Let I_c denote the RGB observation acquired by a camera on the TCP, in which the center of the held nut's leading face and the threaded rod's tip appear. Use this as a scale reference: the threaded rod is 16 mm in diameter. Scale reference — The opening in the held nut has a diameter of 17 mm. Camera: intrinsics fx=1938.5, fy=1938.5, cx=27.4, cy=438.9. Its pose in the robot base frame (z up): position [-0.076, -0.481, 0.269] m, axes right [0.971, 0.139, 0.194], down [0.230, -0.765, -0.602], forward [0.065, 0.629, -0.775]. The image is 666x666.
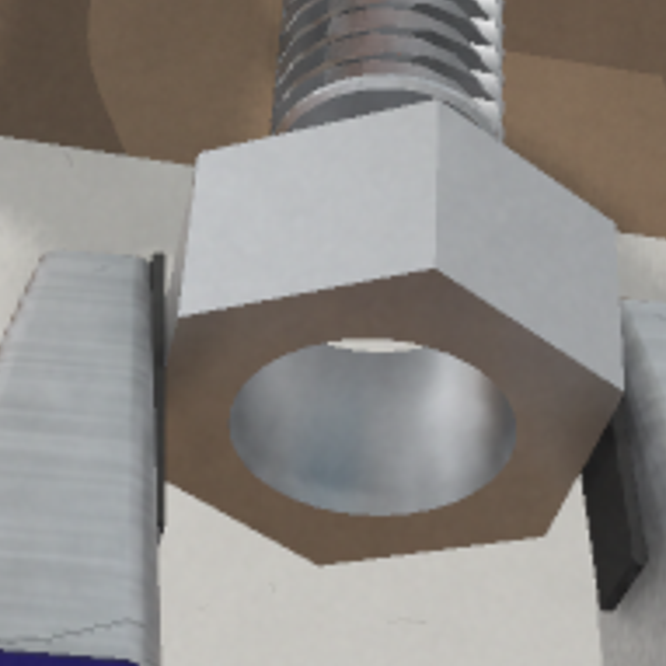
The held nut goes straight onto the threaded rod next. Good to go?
Yes. It's lined up and straight, so guide it straight on.
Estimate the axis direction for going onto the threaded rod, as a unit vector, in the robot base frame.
[0.00, 1.00, 0.04]
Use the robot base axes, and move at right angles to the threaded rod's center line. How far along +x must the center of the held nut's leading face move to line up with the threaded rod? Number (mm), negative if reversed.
0.1
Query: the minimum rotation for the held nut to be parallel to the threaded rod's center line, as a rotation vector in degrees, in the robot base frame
[0, 0, 0]
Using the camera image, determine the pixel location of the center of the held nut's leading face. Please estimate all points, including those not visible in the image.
(378, 265)
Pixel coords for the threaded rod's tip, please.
(383, 170)
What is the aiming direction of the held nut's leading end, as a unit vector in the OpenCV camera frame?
[0.14, -0.79, 0.60]
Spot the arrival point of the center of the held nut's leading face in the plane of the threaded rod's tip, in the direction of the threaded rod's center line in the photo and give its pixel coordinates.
(382, 170)
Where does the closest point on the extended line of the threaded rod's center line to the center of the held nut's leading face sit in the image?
(378, 265)
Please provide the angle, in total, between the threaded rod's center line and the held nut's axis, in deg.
0
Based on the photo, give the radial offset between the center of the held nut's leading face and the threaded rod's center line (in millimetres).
0.1
